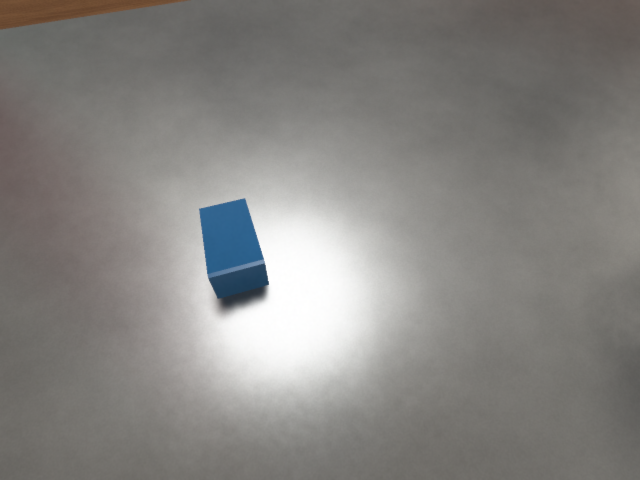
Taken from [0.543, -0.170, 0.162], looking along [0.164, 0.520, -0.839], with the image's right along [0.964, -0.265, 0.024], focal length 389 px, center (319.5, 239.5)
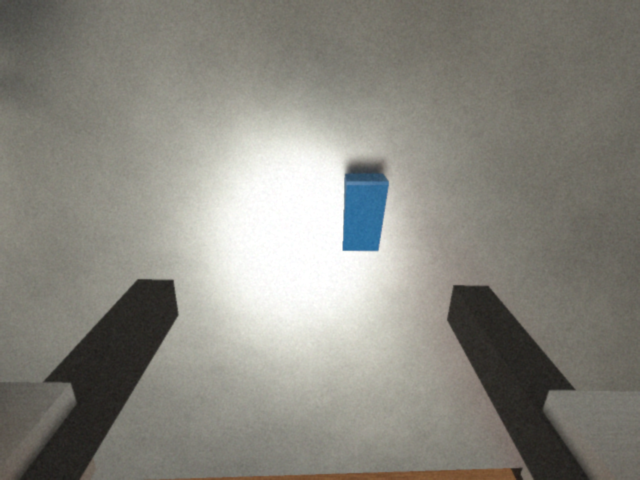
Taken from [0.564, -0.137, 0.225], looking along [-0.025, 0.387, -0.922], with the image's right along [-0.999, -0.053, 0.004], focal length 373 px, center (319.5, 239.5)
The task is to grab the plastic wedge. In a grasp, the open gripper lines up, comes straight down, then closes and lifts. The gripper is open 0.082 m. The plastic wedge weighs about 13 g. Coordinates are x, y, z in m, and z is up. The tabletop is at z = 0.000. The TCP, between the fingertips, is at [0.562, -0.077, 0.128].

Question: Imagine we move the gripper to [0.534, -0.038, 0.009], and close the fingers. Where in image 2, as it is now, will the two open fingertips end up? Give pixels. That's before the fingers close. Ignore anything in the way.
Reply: [292, 252] and [420, 255]

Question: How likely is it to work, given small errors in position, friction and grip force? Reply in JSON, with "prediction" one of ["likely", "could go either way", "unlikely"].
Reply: {"prediction": "unlikely"}
